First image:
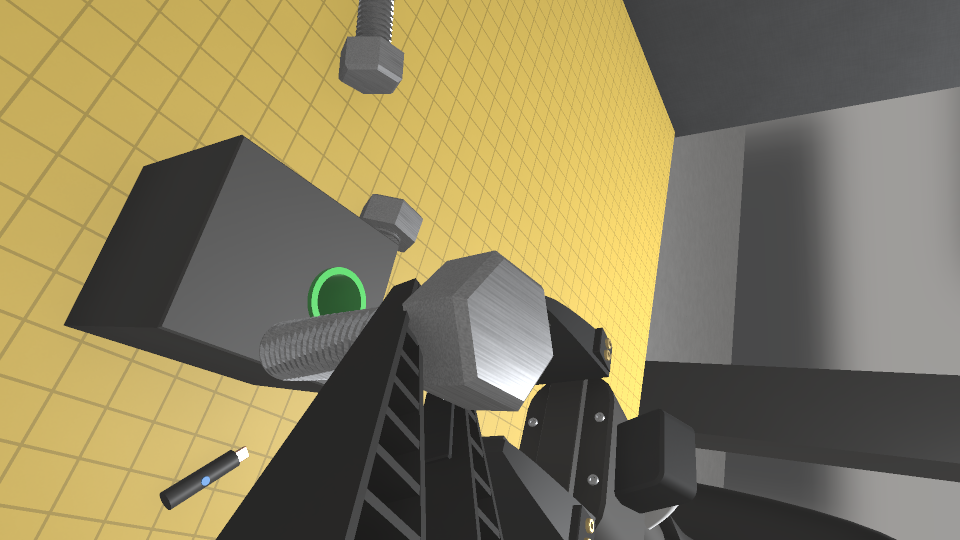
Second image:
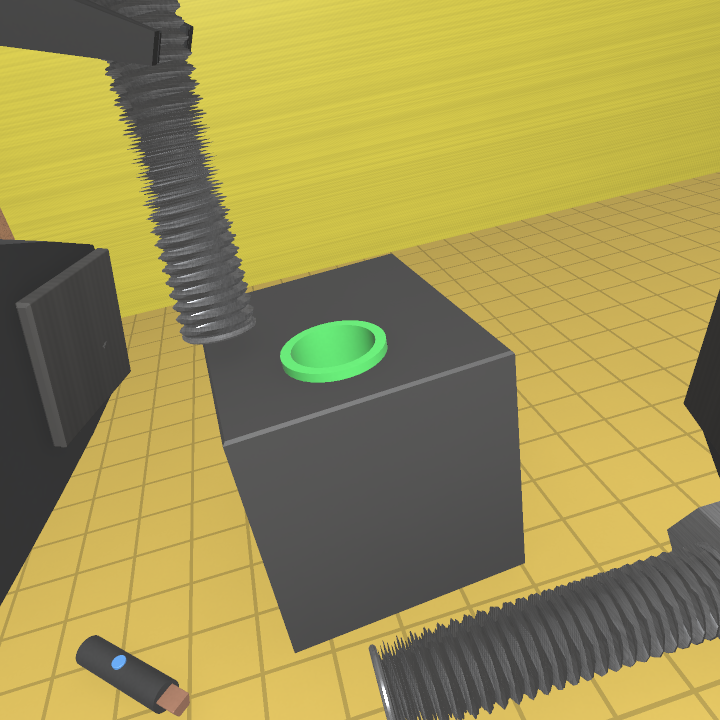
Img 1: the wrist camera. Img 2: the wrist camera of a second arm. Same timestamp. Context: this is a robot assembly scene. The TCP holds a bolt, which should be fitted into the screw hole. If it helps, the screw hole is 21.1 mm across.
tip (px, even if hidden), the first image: [286, 350]
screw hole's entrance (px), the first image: [340, 301]
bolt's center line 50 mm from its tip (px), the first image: [379, 342]
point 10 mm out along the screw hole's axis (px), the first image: [358, 301]
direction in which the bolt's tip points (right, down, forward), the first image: [-0.75, 0.13, 0.65]
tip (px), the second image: [220, 331]
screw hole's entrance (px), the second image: [332, 345]
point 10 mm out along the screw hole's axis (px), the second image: [324, 308]
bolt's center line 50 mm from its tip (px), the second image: [166, 129]
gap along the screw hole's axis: 3.7 mm
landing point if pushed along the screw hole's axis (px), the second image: [224, 344]
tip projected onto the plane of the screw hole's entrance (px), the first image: [279, 350]

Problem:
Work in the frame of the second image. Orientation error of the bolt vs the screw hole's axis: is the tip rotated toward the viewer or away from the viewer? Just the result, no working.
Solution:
toward

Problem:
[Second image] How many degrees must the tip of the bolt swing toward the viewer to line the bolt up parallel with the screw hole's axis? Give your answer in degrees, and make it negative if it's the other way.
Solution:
-8

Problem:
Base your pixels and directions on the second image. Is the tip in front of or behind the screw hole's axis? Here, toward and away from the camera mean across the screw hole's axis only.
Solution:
behind

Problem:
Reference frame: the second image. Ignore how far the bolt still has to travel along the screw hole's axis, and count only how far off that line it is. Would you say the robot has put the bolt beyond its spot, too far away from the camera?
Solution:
Yes

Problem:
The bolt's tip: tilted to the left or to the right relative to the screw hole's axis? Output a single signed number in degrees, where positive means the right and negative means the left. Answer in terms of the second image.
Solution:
-2

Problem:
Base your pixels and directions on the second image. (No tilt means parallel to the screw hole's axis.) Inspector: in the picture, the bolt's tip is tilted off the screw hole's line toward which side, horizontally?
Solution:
Left

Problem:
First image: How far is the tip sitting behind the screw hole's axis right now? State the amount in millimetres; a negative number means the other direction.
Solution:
-25.5
